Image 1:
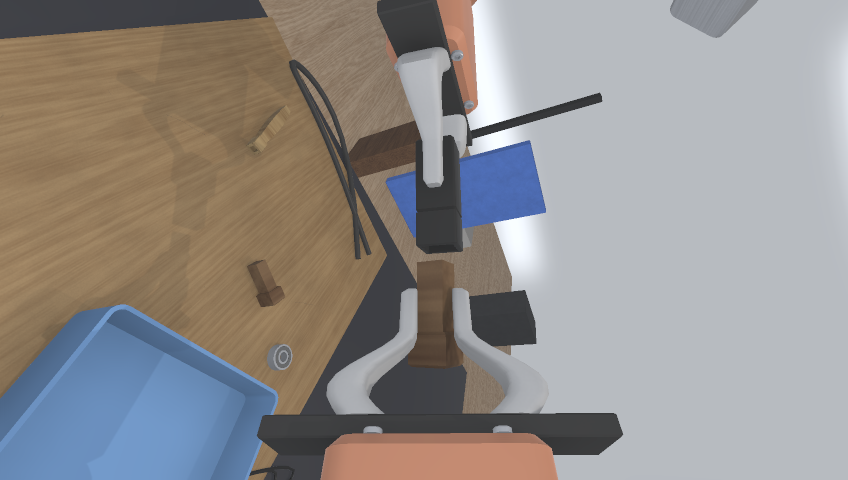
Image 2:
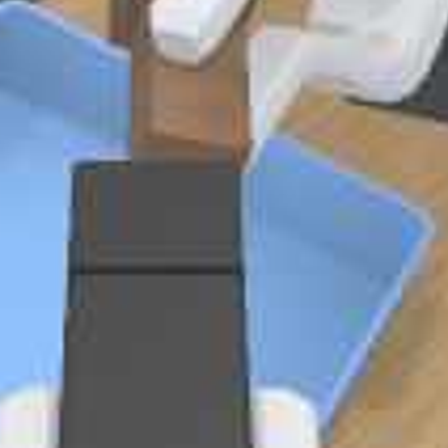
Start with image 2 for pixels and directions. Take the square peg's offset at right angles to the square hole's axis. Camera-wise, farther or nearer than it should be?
Farther
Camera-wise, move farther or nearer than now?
Nearer
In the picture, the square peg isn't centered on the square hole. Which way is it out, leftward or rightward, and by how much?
Rightward, 3.5 mm
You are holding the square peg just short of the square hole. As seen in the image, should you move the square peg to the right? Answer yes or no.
No
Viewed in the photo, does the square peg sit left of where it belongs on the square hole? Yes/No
No
